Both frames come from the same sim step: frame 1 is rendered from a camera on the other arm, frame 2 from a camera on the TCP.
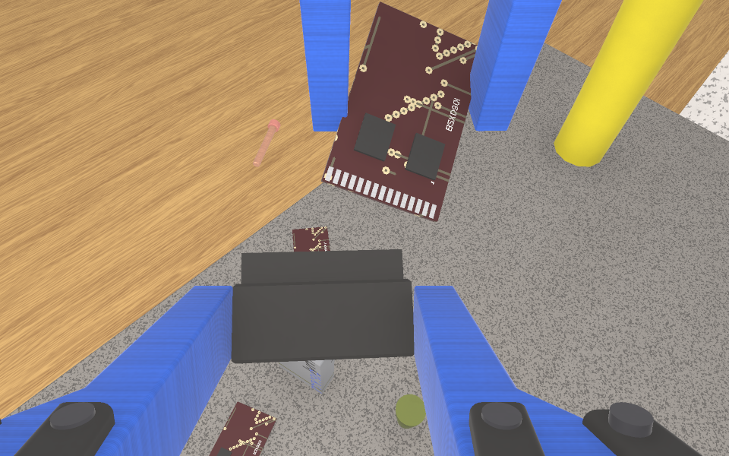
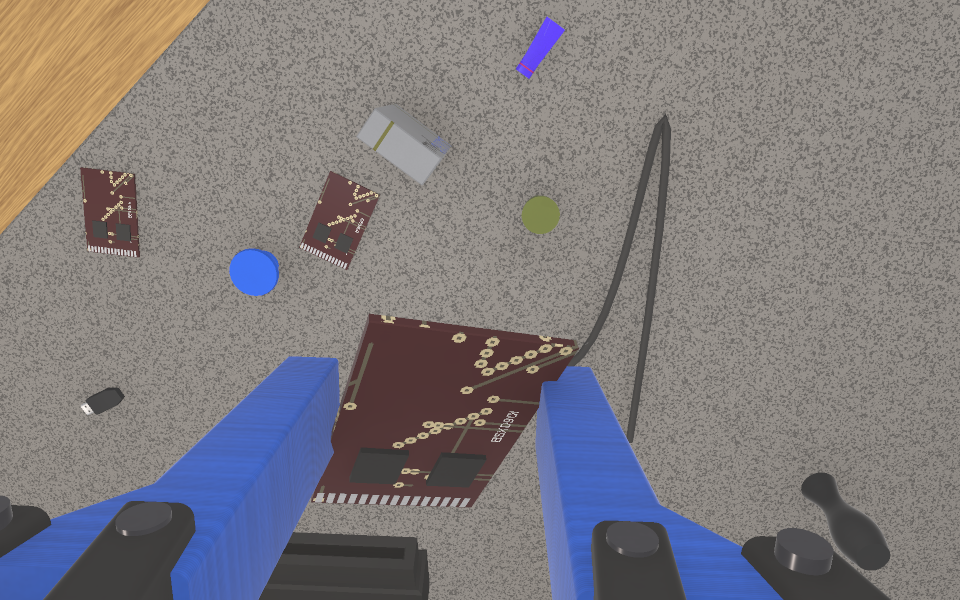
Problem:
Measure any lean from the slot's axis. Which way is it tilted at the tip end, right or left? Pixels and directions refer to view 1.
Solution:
left
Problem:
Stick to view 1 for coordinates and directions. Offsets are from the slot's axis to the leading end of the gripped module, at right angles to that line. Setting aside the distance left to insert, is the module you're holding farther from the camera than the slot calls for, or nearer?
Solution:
Farther
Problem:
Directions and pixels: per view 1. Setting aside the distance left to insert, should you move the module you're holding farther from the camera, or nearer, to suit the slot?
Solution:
Nearer
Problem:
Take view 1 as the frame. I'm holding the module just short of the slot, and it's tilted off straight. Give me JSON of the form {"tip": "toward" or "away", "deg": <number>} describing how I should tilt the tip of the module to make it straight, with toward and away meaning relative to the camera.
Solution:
{"tip": "toward", "deg": 1.5}
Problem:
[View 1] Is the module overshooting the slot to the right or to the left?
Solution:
right
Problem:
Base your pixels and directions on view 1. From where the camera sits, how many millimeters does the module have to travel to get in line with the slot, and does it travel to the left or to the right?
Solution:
14 mm, to the left
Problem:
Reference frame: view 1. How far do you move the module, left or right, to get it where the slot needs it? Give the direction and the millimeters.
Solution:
14 mm left
